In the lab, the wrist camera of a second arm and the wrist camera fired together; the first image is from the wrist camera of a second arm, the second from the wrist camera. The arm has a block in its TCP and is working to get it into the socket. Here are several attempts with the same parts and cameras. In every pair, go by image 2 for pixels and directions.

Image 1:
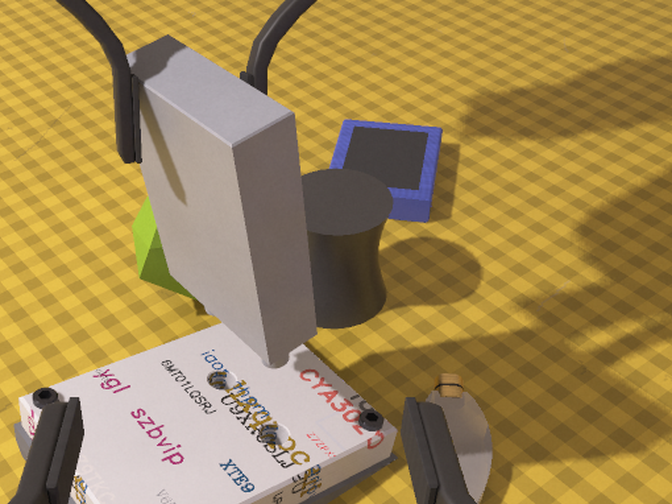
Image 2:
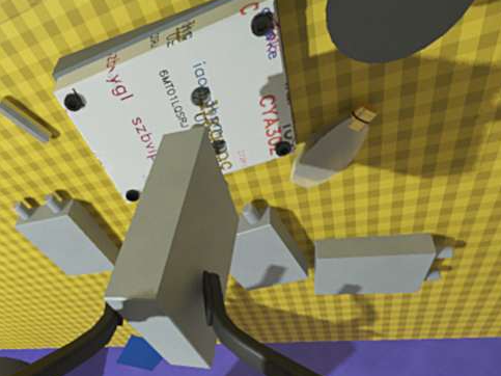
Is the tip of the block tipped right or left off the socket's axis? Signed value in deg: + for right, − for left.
15

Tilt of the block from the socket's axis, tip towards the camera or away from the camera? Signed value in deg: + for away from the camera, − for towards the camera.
-2

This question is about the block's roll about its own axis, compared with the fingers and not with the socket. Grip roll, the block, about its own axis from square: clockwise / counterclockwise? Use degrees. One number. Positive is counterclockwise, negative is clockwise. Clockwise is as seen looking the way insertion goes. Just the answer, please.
23
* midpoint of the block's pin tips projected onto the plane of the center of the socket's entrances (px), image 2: [205, 119]
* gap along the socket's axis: 25 mm

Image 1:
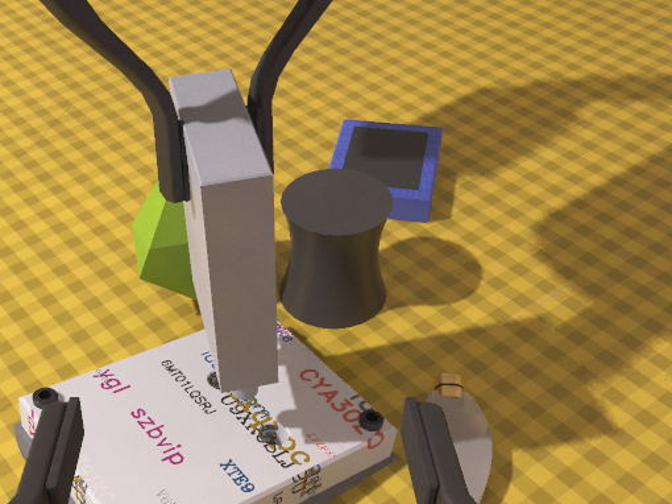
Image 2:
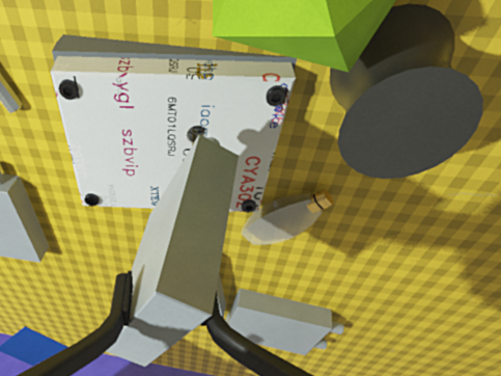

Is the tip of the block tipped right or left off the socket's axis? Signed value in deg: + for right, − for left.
9

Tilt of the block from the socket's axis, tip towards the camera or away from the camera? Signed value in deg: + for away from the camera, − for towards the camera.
1

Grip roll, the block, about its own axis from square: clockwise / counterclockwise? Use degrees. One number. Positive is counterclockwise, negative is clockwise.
-24
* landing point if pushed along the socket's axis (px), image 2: [194, 148]
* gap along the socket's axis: 13 mm

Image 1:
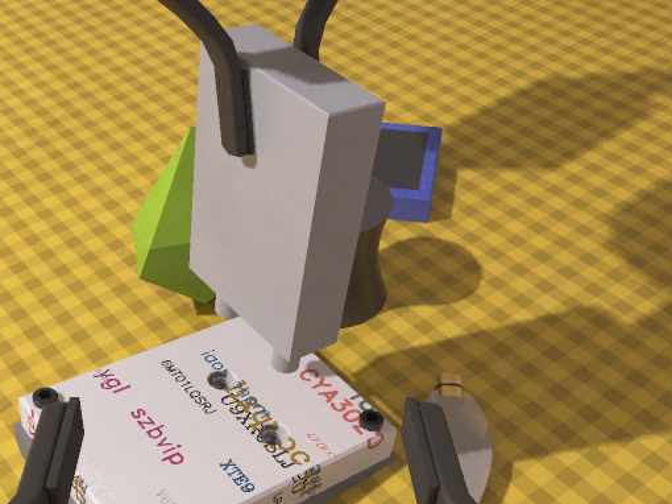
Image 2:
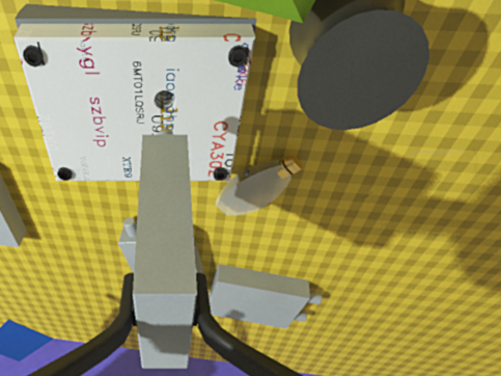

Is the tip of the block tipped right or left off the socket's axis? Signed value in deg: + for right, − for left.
0

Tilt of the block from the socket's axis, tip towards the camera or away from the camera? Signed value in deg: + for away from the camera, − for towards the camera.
0

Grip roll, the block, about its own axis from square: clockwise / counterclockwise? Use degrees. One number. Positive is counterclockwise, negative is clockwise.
0
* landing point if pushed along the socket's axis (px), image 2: [164, 129]
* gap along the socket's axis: 24 mm

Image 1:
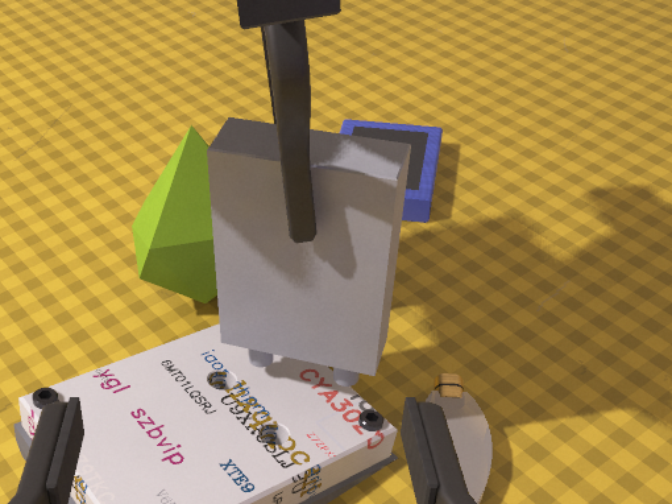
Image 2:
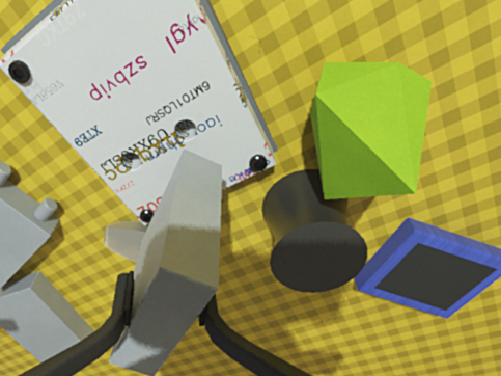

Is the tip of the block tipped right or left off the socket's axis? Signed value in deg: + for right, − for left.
5

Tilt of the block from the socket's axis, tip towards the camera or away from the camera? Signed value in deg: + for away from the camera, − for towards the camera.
7

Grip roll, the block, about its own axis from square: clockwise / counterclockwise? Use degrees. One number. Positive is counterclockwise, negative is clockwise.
-21
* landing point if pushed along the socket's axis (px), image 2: [181, 181]
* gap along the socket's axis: 6 mm
